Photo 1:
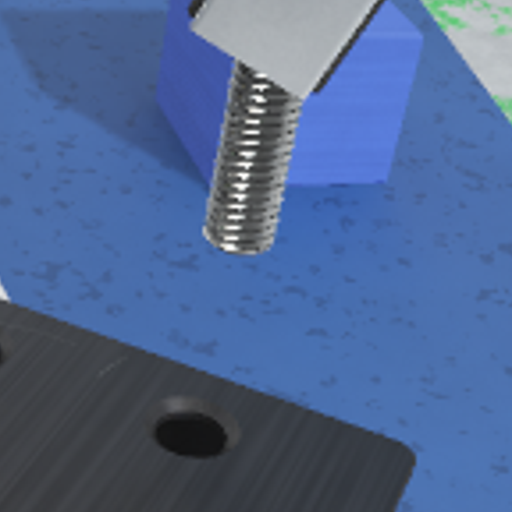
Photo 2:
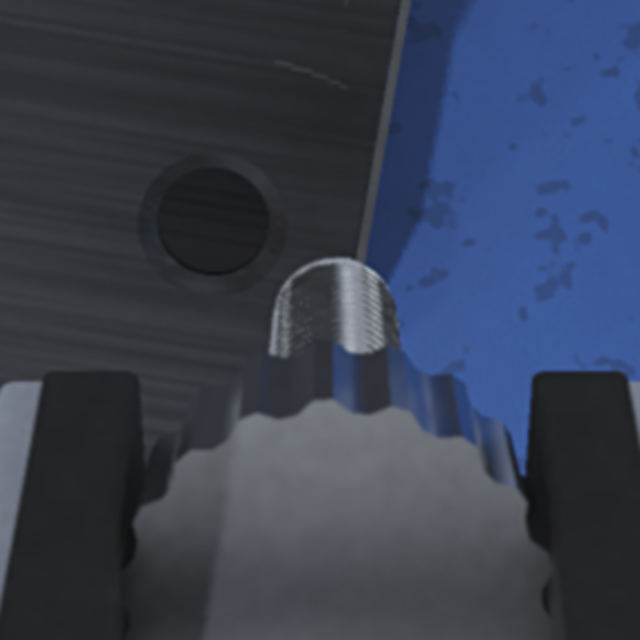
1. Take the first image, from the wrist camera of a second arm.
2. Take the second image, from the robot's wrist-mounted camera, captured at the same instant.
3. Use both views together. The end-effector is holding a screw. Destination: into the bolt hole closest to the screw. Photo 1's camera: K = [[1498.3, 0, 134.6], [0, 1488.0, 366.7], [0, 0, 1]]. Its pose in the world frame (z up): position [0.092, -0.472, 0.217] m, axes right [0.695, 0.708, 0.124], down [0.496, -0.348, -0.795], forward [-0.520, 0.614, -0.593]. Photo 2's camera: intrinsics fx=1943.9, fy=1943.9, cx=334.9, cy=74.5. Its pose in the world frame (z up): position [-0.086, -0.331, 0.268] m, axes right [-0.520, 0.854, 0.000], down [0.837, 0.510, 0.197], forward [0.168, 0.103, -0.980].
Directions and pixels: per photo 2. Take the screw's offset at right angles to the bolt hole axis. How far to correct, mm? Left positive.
13.6 mm

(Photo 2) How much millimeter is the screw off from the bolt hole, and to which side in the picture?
13.6 mm to the right

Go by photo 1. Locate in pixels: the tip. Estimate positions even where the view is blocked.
(237, 238)

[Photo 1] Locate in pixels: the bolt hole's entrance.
(191, 426)

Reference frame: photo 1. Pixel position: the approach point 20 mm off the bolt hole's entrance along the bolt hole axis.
(210, 332)

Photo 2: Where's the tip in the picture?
(335, 314)

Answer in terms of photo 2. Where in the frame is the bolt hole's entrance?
(212, 225)

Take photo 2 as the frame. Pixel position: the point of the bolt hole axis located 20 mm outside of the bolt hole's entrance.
(200, 279)

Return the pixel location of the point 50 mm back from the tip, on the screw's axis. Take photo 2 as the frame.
(335, 539)

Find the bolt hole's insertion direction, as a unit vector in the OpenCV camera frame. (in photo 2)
[0.00, -0.20, 0.98]

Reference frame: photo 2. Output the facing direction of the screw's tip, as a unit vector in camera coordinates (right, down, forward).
[0.00, -0.20, 0.98]

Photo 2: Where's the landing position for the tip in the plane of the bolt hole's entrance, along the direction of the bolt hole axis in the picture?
(335, 227)

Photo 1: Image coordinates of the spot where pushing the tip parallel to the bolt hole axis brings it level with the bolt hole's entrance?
(209, 382)

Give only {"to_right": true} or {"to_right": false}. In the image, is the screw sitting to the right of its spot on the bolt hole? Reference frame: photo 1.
{"to_right": true}

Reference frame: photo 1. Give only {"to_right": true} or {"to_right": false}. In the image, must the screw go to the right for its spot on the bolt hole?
{"to_right": false}
